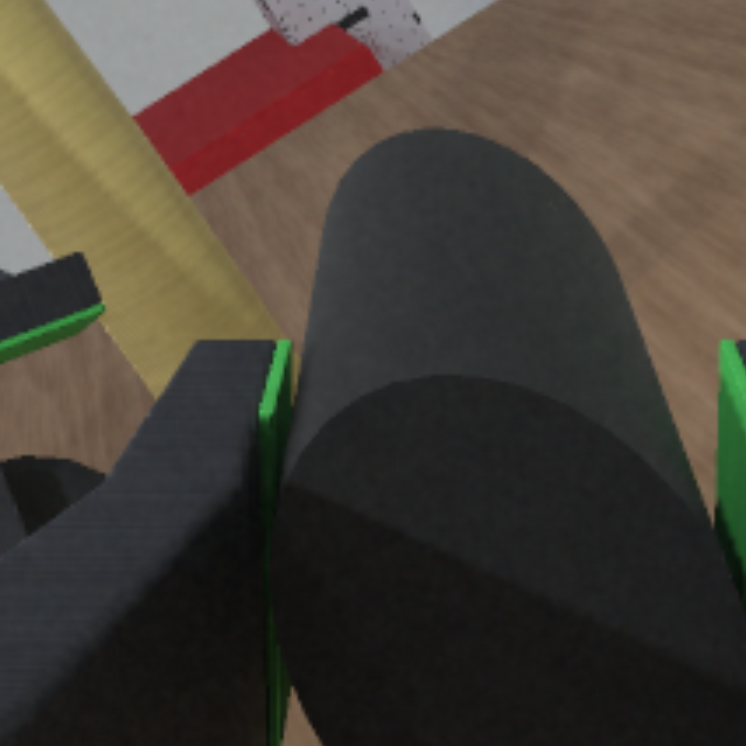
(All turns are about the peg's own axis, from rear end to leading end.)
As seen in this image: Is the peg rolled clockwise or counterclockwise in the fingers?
Counterclockwise
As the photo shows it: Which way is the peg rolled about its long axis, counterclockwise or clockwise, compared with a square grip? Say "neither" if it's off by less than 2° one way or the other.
Counterclockwise
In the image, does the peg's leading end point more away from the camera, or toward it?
Away
